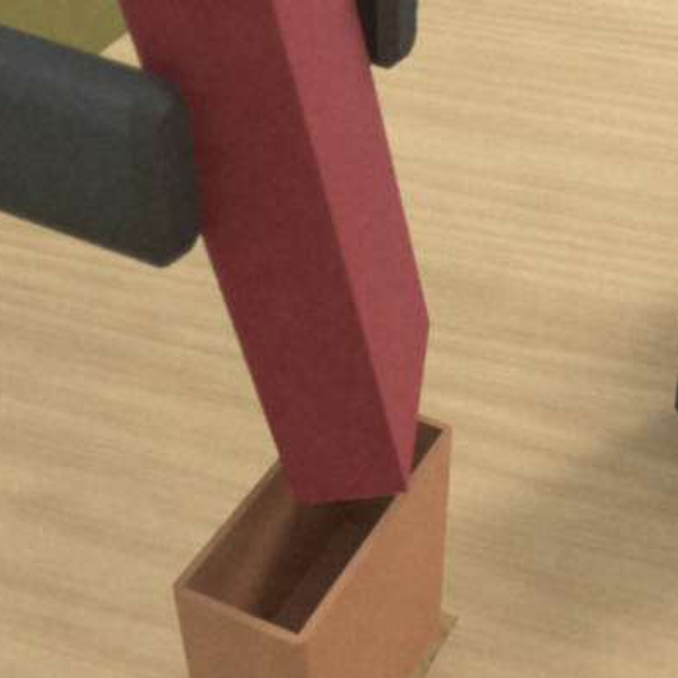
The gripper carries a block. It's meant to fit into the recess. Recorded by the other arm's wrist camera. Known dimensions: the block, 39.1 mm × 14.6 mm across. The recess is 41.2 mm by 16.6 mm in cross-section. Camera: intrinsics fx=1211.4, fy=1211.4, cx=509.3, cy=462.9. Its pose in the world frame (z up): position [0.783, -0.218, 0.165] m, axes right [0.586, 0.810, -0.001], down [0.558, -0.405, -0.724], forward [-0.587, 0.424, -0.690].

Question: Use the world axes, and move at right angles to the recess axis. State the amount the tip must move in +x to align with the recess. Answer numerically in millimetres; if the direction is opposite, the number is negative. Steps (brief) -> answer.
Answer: Move right ≈ -6.7 mm, along [0.49, 0.87, -0.08]
Move away from the camera ≈ -11.4 mm, along [-0.87, 0.50, 0.04]
x: -6.7 × 0.49 + -11.4 × -0.87 = 6.6 mm
=> +6.6
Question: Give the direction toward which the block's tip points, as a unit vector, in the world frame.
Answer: [0.15, 0.08, -0.99]
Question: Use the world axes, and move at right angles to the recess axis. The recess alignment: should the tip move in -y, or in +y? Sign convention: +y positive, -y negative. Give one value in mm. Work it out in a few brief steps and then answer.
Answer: Move right ≈ -6.7 mm, along [0.49, 0.87, -0.08]
Move away from the camera ≈ -11.4 mm, along [-0.87, 0.50, 0.04]
y: -6.7 × 0.87 + -11.4 × 0.5 = -11.5 mm
=> -11.5
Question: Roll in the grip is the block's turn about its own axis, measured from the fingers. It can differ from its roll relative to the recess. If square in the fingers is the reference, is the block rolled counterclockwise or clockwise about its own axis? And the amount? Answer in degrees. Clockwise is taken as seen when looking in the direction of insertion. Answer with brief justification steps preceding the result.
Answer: Across its tip, its midline runs from (326, 416) to (414, 406)
Square in the fingers, that would run from (332, 405) to (409, 417)
So it's rolled about 23° counterclockwise
=> Counterclockwise, 23 degrees
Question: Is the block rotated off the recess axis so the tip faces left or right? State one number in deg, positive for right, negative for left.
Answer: +13
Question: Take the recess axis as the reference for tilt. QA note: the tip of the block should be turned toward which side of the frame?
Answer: Left
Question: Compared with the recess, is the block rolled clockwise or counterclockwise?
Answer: Counterclockwise
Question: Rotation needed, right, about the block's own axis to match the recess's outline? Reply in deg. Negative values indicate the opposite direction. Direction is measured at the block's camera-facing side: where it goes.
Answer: -23
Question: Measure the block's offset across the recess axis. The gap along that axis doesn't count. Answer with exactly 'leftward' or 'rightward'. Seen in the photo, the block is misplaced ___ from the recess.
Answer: rightward
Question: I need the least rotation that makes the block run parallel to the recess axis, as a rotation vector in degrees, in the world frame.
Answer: [-7, 13, 0]
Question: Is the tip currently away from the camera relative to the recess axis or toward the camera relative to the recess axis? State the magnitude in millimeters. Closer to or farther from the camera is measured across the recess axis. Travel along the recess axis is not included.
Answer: Away, 11.4 mm
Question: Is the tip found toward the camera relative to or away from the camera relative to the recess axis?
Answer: Away
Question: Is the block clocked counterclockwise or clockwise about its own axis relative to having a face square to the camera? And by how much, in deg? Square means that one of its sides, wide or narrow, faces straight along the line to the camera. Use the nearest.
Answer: Clockwise, 16 degrees
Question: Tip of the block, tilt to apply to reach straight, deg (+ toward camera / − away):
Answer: -8°
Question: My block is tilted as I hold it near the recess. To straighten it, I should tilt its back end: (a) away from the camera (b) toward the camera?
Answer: b
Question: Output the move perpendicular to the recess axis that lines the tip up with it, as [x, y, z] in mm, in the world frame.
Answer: [6.6, -11.5, 0.0]
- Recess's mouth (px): (322, 502)
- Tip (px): (370, 411)
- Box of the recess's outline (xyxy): [182, 392, 443, 635]
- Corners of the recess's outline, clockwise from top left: (343, 392), (443, 429), (298, 635), (182, 586)
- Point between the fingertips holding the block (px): (308, 76)
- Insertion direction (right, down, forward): [-0.08, 0.70, 0.71]
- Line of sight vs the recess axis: 42 degrees
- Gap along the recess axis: 6.1 mm
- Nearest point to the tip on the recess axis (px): (321, 471)
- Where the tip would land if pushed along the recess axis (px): (370, 442)
